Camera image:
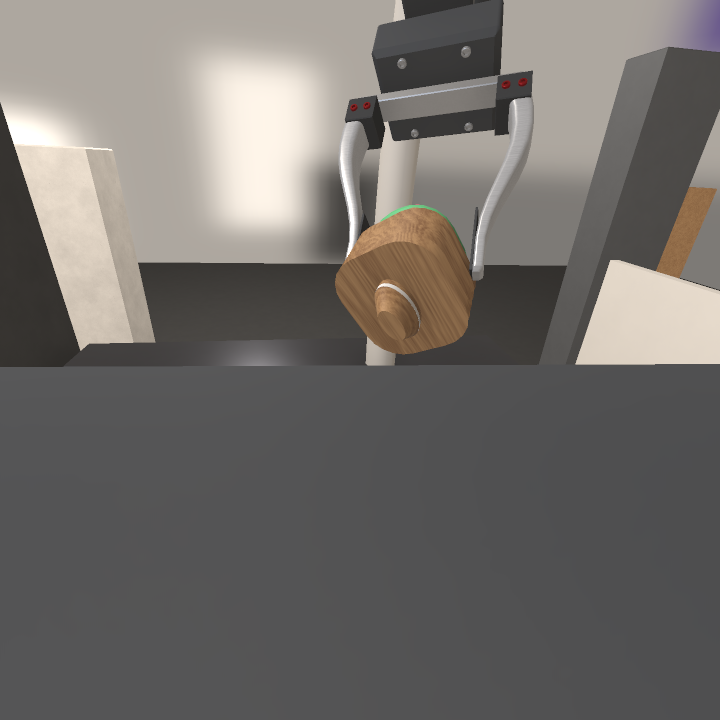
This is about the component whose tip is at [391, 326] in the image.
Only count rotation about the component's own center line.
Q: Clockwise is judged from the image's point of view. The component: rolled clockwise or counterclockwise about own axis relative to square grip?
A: counterclockwise
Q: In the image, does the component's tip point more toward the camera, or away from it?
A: toward
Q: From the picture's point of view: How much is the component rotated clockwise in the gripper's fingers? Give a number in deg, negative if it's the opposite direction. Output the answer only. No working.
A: -24
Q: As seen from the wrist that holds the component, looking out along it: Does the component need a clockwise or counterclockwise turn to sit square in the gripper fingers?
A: counterclockwise
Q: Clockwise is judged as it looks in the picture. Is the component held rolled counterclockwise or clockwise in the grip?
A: counterclockwise
